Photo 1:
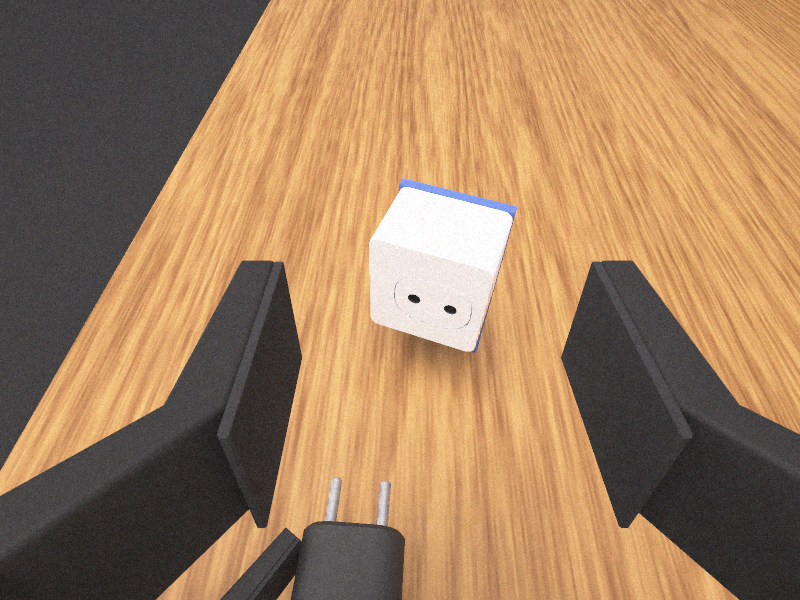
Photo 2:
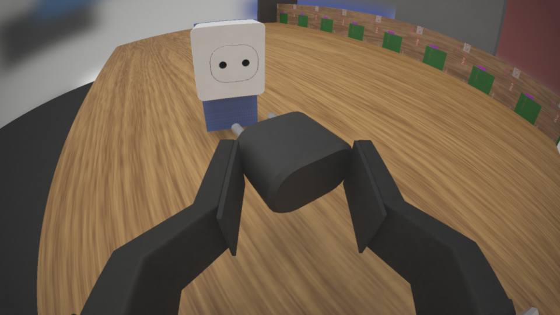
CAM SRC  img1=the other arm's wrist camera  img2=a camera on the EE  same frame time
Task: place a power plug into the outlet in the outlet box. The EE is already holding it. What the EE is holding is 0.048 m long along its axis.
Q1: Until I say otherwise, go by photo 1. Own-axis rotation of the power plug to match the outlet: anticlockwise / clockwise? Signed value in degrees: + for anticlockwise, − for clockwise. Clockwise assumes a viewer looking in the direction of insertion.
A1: -2

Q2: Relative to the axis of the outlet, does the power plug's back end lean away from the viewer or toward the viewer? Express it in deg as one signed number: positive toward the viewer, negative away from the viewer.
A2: 4

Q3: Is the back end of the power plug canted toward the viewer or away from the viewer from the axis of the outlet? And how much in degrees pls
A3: Toward, 4 degrees

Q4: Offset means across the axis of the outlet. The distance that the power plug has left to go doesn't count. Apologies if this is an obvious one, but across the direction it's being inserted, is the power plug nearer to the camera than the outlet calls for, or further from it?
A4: further
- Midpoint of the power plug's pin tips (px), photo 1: (361, 480)
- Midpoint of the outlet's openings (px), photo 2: (234, 63)
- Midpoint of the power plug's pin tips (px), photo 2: (253, 121)
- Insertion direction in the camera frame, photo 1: [0.34, -0.71, 0.61]
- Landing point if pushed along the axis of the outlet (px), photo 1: (431, 309)

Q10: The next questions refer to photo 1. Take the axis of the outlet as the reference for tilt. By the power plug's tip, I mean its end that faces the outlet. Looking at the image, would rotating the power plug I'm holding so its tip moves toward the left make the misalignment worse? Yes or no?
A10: Yes
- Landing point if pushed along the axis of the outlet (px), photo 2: (235, 68)
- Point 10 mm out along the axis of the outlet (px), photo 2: (235, 67)
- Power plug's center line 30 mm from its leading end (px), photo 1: (350, 566)
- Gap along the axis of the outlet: 91.5 mm
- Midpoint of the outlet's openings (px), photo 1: (432, 304)
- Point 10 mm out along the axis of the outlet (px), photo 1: (425, 319)
